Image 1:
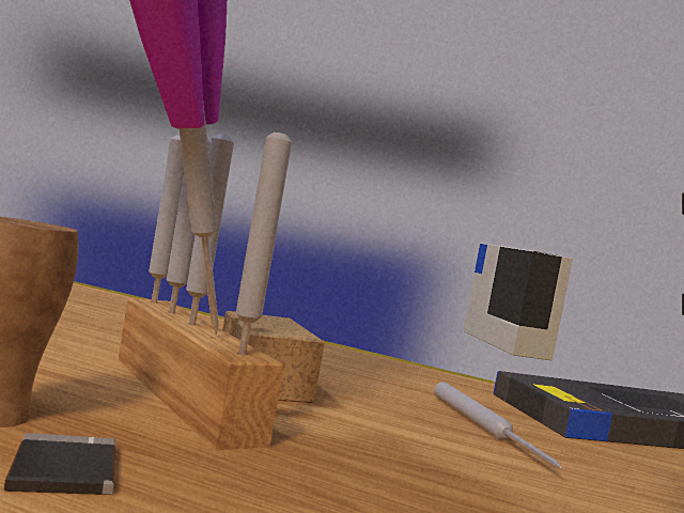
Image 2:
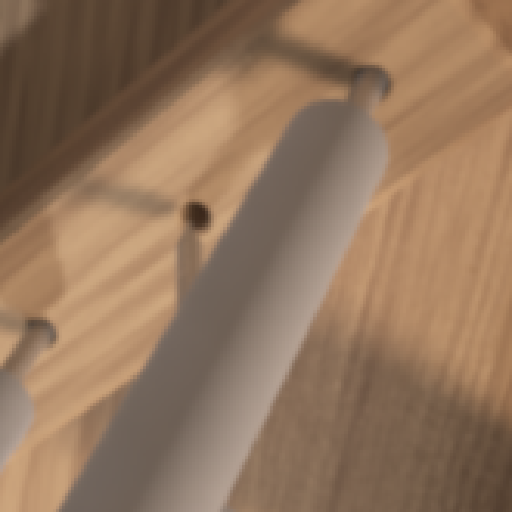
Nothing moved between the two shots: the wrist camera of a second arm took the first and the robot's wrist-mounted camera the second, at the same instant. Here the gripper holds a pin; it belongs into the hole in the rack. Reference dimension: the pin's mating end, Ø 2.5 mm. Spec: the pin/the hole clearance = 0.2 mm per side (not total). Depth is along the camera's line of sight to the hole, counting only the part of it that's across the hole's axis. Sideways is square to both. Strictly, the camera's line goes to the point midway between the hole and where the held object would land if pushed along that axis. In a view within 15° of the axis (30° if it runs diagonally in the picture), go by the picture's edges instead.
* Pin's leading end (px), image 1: [216, 334]
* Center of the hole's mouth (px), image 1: [215, 338]
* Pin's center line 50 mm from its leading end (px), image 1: [200, 194]
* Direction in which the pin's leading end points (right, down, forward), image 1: [0.05, 0.95, 0.31]
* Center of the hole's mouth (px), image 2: [193, 217]
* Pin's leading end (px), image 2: [189, 222]
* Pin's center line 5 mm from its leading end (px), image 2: [189, 257]
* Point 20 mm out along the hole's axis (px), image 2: [123, 328]
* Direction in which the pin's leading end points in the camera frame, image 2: [0.00, -0.72, 0.69]
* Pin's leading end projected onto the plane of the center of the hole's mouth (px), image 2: [193, 215]
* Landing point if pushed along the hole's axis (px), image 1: [215, 338]
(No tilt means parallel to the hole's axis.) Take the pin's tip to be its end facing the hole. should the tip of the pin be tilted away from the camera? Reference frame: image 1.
no
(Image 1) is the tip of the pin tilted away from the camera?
yes
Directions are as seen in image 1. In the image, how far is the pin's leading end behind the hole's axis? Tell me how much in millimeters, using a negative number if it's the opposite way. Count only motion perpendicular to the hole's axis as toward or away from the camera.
-0.1
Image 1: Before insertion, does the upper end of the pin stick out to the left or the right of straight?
left
